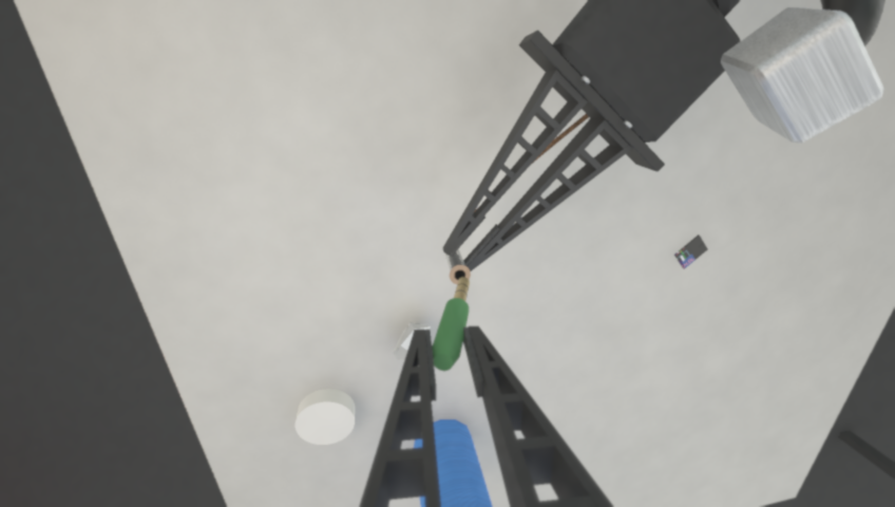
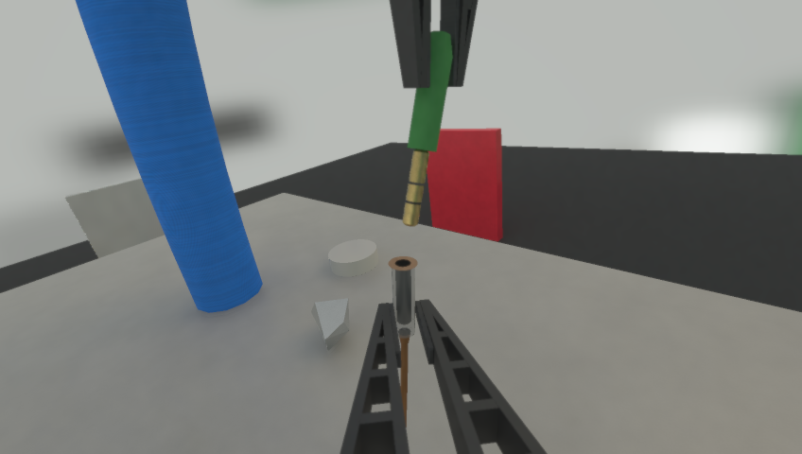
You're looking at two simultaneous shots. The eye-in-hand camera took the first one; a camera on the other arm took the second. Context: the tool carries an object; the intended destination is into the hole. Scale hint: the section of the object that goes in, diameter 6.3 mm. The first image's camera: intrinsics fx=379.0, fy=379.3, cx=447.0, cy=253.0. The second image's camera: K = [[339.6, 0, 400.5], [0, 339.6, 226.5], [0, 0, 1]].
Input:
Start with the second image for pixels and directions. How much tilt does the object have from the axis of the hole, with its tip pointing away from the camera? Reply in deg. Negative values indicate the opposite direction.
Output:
-11
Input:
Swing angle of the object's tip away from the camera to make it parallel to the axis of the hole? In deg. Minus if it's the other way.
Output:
11
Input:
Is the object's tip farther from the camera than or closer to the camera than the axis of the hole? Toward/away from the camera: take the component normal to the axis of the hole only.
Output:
closer
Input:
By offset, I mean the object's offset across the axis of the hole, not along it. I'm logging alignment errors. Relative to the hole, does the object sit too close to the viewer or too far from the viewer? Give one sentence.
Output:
It sits too close to the viewer.
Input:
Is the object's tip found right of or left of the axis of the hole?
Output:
right
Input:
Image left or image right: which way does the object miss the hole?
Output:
Image right
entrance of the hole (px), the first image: [459, 275]
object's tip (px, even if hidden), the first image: [464, 281]
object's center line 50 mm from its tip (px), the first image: [451, 331]
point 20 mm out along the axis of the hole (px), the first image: [464, 289]
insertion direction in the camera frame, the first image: [-0.10, -0.34, 0.93]
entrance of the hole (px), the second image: [403, 263]
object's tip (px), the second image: [409, 225]
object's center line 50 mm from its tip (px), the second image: [430, 95]
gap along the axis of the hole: 18.7 mm
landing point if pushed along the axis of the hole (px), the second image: [410, 266]
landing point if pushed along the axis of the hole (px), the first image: [459, 268]
